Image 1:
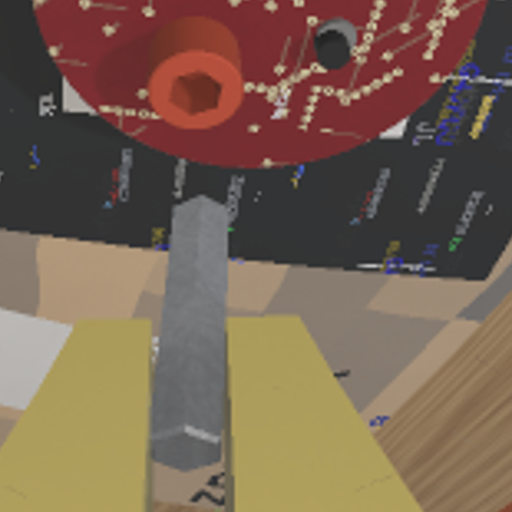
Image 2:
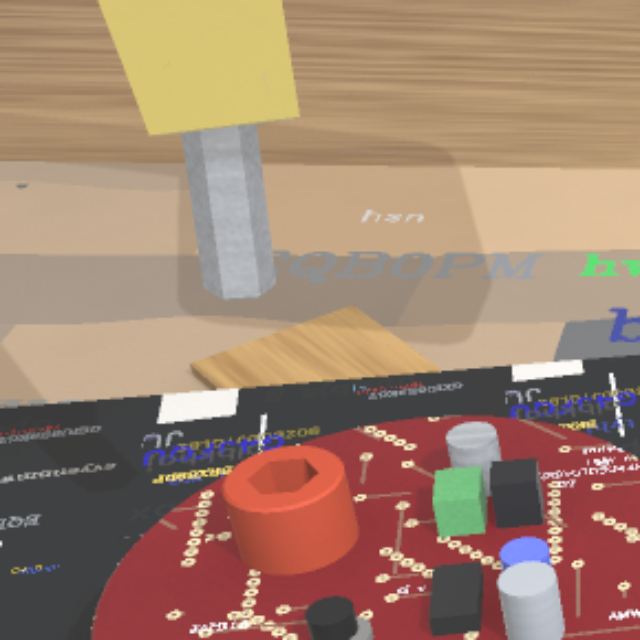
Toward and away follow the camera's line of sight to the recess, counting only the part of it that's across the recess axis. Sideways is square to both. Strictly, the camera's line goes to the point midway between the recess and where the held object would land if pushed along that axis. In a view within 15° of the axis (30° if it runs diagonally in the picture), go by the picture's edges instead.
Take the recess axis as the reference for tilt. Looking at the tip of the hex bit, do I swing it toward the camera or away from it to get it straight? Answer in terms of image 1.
Toward
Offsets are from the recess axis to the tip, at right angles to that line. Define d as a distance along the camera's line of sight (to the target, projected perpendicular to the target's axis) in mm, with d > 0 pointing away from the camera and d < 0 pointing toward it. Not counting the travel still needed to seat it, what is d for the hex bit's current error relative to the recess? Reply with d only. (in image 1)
-0.8
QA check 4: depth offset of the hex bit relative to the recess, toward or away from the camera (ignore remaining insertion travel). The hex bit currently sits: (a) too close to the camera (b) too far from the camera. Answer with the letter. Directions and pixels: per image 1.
a
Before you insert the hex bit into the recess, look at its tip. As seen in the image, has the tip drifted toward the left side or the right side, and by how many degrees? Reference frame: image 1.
The right side, 3.5 degrees
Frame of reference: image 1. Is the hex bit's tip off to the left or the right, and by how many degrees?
The right, 3.5°
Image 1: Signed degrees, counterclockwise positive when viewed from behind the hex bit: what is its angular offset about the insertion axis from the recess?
+11.4
